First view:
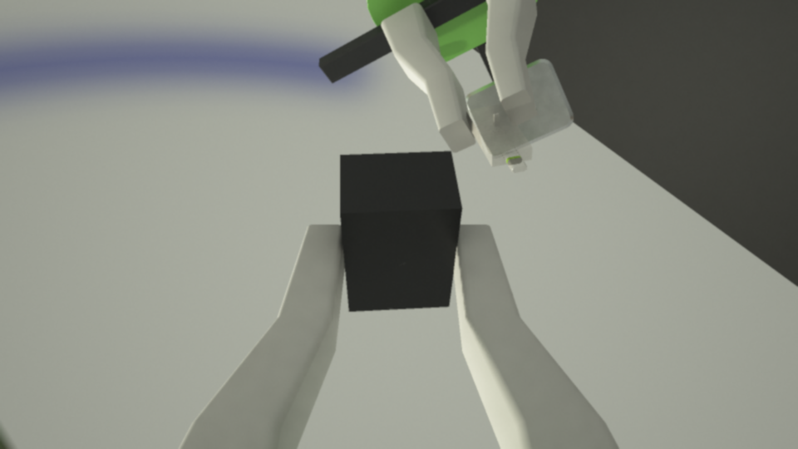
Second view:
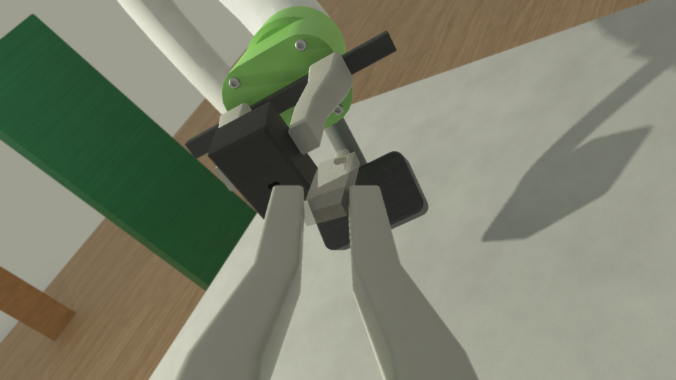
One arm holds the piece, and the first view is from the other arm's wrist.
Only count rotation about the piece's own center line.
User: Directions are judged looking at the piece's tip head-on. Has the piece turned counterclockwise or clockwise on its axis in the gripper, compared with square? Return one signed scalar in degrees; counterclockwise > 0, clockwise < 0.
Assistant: -24.9
